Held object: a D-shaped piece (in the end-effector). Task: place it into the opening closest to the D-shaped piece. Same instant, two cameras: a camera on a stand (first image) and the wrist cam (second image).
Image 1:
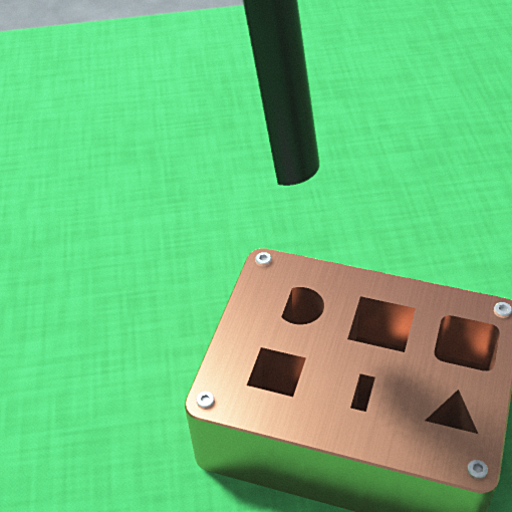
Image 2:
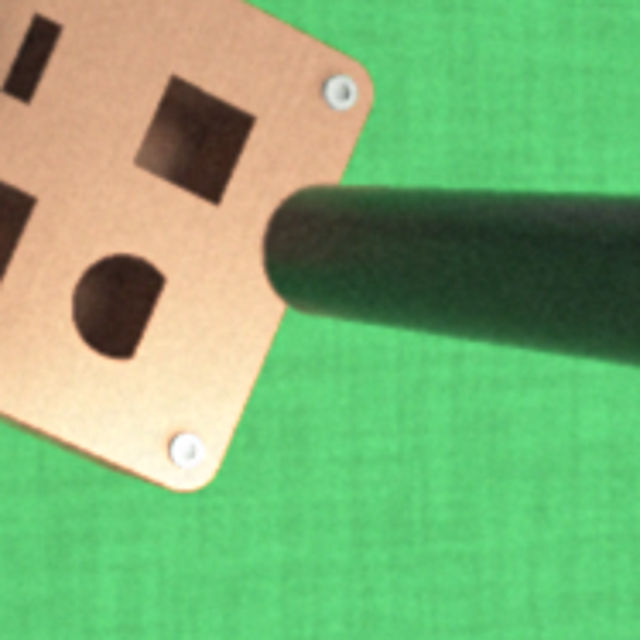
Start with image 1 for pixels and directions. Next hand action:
Swing the D-shaped piece's back end 7 deg right and 3 deg closer to the camera, pivoting on its tip. Turn it 24 deg clockwise, as seen from its back end. Shift the D-shaped piece 2 mm right and 7 mm farther from the camera. Then push it straight in.
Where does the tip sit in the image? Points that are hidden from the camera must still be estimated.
[290, 166]
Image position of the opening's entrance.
[300, 305]
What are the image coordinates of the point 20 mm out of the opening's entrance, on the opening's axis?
[300, 259]
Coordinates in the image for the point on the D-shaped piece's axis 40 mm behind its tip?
[263, 5]
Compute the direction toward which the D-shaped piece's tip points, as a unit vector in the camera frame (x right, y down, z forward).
[0.16, 0.68, 0.72]
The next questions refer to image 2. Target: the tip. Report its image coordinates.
[320, 250]
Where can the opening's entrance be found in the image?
[123, 307]
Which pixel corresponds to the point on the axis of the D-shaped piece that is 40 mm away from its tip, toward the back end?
[557, 272]
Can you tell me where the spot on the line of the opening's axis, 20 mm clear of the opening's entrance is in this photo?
[170, 309]
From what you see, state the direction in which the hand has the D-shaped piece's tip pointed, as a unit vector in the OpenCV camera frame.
[-0.40, -0.09, 0.91]
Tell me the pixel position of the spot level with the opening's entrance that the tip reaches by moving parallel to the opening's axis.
[145, 257]
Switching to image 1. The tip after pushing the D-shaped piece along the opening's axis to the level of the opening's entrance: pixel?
[292, 324]
